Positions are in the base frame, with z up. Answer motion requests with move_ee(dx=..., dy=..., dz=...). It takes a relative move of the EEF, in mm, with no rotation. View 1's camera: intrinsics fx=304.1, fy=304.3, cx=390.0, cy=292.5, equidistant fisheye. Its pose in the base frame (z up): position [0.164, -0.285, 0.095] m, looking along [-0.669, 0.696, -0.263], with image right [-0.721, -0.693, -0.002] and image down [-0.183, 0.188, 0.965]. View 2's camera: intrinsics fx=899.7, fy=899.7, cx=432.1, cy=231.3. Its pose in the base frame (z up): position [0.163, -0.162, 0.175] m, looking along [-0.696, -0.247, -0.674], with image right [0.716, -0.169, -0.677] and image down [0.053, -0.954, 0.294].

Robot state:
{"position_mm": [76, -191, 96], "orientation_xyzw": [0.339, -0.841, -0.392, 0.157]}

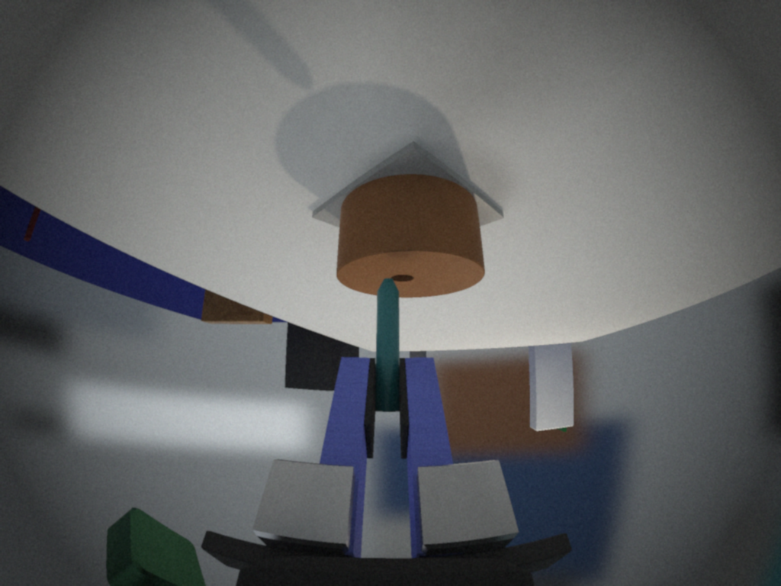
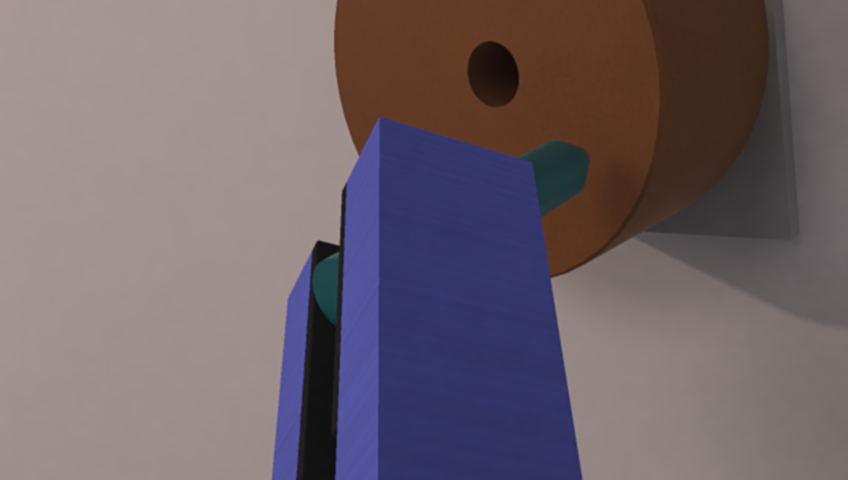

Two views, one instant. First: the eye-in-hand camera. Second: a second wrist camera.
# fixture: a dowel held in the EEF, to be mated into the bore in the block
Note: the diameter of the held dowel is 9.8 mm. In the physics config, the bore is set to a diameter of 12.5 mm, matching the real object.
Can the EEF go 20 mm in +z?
move_ee(dx=0, dy=0, dz=20)
